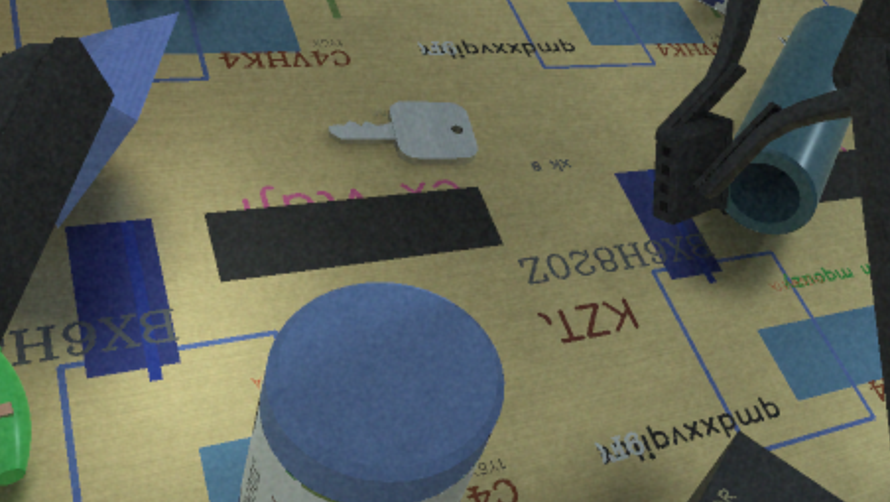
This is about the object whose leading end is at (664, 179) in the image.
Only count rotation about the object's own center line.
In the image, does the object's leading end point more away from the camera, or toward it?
toward
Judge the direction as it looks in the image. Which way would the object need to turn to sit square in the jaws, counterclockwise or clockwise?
clockwise
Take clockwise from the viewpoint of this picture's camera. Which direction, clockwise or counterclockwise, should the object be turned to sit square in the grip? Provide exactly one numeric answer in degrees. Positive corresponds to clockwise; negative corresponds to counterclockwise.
27
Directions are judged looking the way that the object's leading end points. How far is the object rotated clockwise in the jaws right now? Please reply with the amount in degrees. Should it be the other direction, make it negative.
27
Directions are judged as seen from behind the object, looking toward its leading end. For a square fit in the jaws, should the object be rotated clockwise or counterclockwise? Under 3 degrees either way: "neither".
counterclockwise
